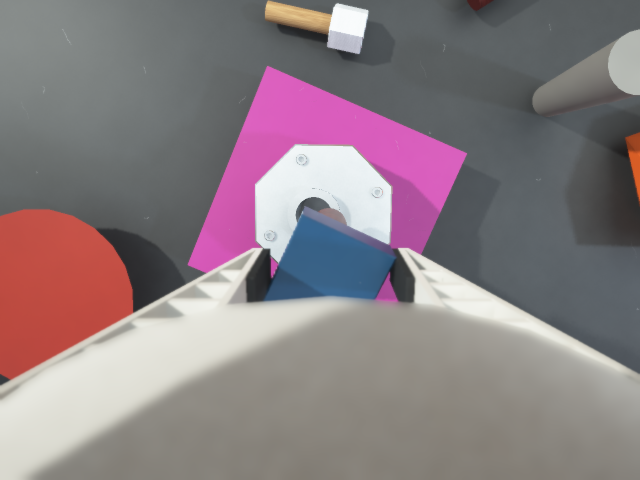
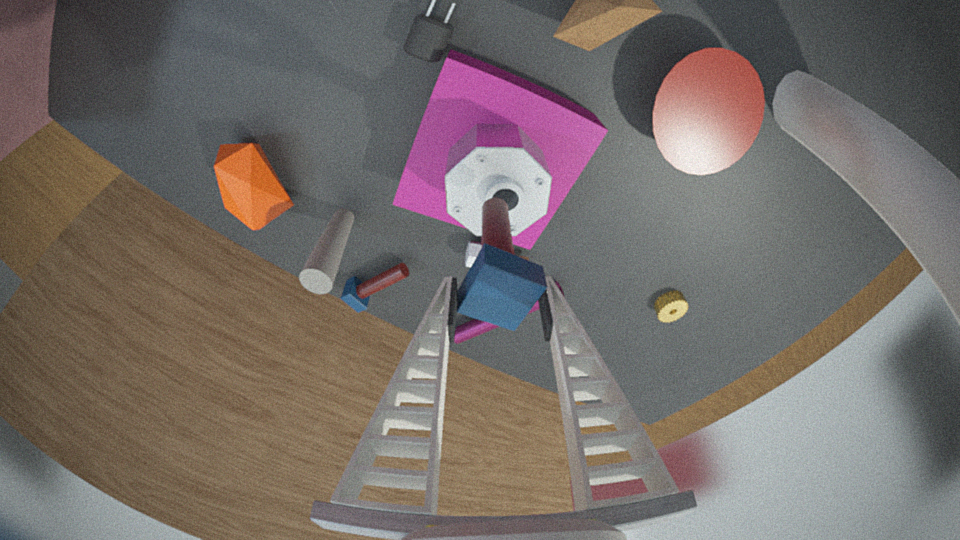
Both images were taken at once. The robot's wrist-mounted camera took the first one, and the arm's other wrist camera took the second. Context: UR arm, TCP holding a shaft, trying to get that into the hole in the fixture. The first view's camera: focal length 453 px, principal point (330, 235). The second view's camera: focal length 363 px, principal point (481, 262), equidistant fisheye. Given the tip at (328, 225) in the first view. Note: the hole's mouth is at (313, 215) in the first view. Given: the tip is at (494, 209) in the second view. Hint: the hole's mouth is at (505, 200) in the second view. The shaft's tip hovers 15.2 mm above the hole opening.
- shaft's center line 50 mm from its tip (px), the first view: (328, 256)
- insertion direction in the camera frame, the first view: [0.01, -0.10, 0.99]
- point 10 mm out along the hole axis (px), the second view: (506, 209)
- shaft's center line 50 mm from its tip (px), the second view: (498, 261)
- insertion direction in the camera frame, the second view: [-0.01, -0.68, 0.74]
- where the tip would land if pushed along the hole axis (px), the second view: (493, 195)
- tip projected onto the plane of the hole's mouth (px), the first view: (329, 223)

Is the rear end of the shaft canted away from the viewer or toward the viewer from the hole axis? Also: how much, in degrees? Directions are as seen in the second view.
toward, 7°

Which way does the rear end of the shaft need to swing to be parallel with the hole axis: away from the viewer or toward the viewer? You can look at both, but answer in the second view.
away

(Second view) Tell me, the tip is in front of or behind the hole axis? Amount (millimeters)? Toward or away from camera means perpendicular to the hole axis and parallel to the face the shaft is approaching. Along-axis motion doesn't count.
in front, 4 mm

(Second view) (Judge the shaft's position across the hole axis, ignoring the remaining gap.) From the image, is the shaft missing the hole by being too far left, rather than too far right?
Yes
